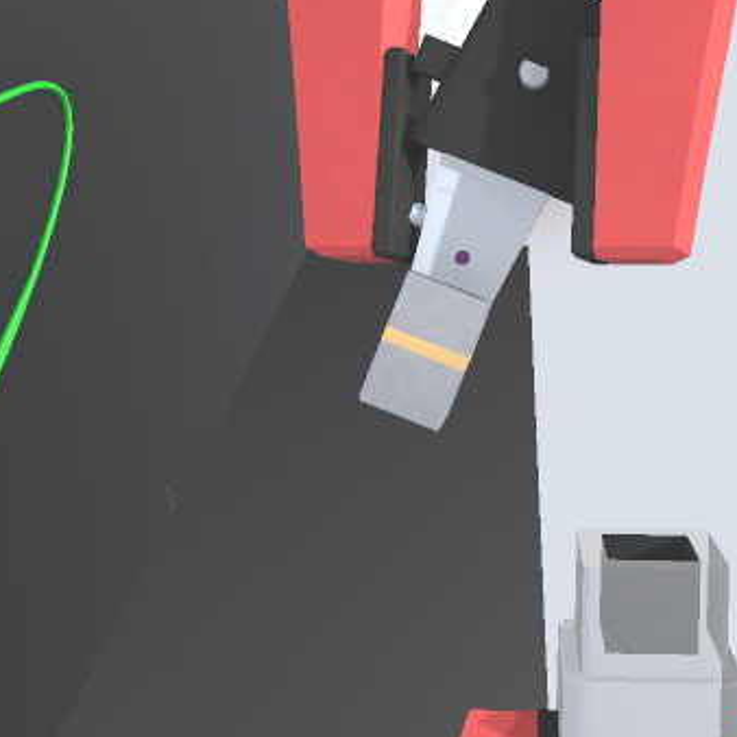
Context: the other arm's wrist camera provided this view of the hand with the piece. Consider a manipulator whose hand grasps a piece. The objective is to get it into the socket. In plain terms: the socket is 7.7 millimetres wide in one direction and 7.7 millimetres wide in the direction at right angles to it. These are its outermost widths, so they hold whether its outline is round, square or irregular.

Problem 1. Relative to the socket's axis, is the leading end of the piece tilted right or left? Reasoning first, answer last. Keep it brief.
Leading end at [404, 408]
30 mm back along its center line: [541, 61]
If it were straight, that would be at [412, 36]
The difference has a component of 130.4 px right
At about 12.47 px/mm, that's 130.4 / 12.47 = 10.5 mm
Its back end leans asin(10.5 / 30) = 20° that way, so its leading end points left
So: left

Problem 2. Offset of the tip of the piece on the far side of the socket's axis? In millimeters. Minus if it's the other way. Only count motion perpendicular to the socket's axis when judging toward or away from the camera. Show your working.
Leading end at [404, 408], socket at [649, 547]
Gap along the axis ≈ 12.5 mm
Pushed straight in, it lands at [400, 563]
Its miss has a component of 21.3 px toward the camera
Scale that way ≈ 3.55 px/mm
Offset = 21.3 / 3.55 = 6.0 mm
So: -6.0

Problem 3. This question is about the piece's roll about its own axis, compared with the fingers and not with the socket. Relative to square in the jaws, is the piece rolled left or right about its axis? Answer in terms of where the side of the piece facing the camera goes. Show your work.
Across its leading end, its midline runs from [365, 393] to [443, 424]
Square in the fingers, that would run from [370, 391] to [438, 425]
So it's rolled about 21° right
So: right

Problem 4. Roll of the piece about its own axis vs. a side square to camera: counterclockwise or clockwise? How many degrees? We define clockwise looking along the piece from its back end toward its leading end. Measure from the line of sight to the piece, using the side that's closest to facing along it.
clockwise, 4°
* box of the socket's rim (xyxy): [601, 533, 700, 561]
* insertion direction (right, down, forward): [-0.02, 1.00, 0.01]
